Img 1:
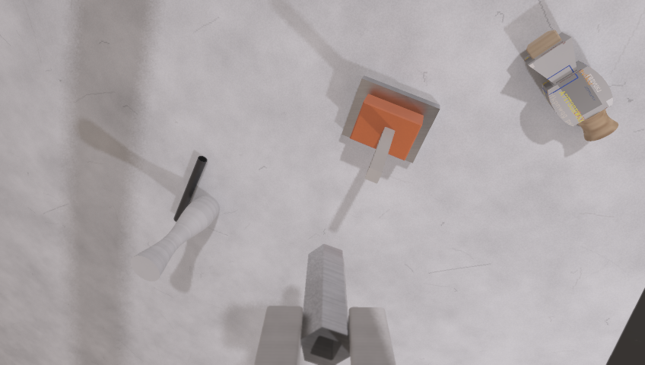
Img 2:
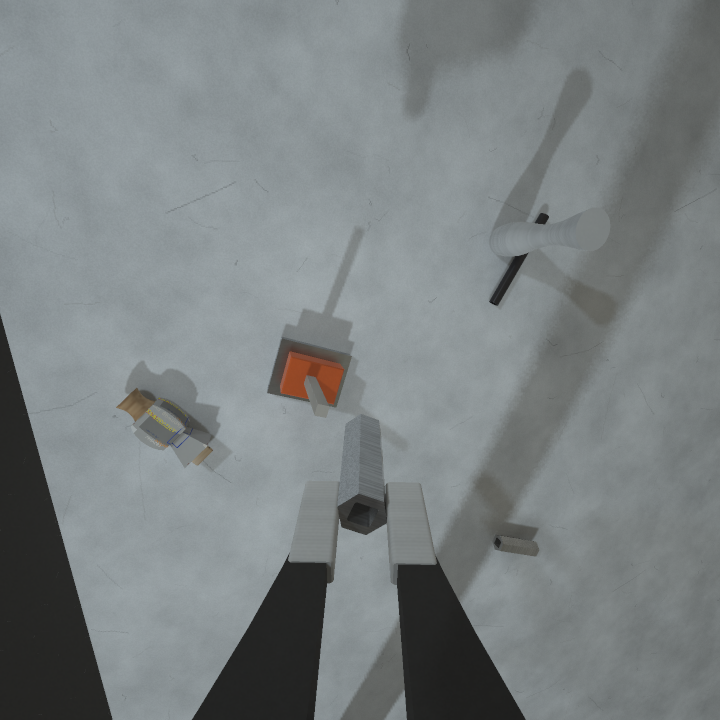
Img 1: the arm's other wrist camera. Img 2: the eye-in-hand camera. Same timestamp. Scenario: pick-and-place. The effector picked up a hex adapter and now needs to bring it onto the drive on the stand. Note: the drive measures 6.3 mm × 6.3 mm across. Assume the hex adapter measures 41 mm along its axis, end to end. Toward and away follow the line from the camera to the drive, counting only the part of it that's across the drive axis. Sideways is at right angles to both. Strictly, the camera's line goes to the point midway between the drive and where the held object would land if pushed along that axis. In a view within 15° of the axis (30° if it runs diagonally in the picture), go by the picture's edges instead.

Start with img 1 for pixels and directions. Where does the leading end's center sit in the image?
(326, 260)
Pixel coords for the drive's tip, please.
(373, 175)
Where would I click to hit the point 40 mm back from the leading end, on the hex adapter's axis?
(325, 343)
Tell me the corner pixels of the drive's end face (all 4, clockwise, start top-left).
(369, 167), (382, 172), (377, 183), (364, 178)
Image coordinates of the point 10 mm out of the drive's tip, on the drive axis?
(369, 186)
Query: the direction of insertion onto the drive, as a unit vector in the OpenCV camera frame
[0.27, -0.47, 0.84]
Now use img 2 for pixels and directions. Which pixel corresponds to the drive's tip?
(322, 411)
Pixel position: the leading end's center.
(363, 430)
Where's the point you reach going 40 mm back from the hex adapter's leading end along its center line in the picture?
(362, 510)
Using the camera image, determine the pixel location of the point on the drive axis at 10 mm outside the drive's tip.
(325, 418)
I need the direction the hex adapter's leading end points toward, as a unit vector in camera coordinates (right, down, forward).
[0.02, -0.37, 0.93]
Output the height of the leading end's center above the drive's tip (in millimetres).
49.5 mm
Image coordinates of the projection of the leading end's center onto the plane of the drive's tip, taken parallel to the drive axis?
(338, 389)
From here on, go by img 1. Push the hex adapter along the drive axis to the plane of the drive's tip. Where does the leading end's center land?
(354, 193)
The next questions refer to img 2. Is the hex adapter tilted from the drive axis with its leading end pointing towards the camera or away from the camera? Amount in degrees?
Towards, 1°
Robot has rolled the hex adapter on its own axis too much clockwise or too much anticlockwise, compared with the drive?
clockwise
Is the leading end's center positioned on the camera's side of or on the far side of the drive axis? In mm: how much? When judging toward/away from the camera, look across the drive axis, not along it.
Camera's side, 6.3 mm
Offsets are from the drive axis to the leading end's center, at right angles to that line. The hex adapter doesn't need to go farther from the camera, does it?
Yes, it does.
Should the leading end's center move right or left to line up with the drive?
Left
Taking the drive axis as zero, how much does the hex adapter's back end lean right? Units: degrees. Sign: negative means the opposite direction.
-17
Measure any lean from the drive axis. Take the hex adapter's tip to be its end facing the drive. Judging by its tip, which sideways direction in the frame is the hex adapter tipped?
Right
